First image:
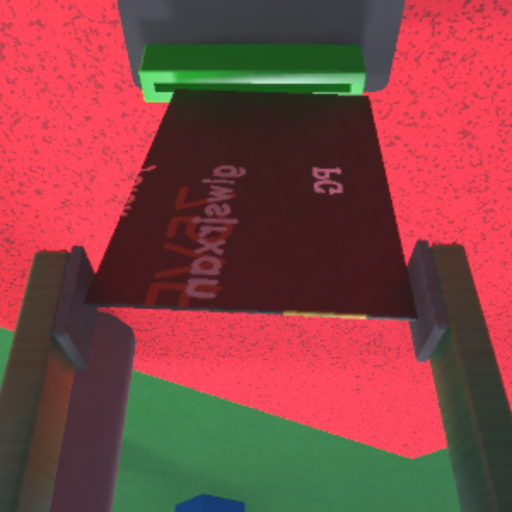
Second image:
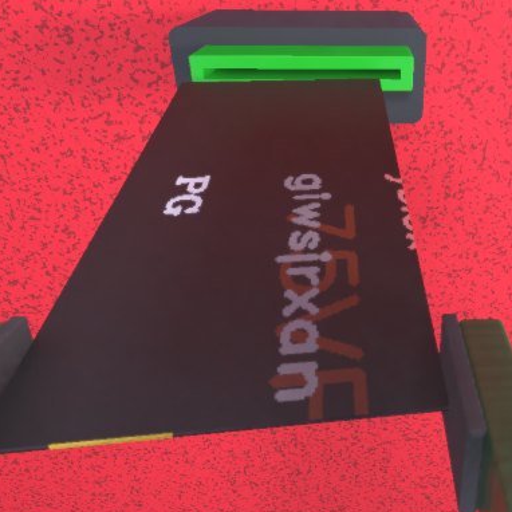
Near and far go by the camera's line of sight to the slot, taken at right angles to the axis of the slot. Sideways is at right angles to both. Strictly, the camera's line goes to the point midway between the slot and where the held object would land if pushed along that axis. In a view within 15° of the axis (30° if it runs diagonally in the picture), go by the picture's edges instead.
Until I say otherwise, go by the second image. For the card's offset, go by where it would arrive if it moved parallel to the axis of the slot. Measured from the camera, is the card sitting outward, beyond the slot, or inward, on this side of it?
Outward

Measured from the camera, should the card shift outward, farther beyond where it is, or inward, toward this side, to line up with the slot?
Inward

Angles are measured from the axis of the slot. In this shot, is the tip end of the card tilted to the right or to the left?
It's tilted to the left.

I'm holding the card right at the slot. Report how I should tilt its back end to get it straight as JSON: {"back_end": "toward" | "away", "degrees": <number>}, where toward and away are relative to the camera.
{"back_end": "toward", "degrees": 9}

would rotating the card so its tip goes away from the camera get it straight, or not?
yes

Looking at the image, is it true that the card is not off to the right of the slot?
Yes

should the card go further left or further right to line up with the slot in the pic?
further right
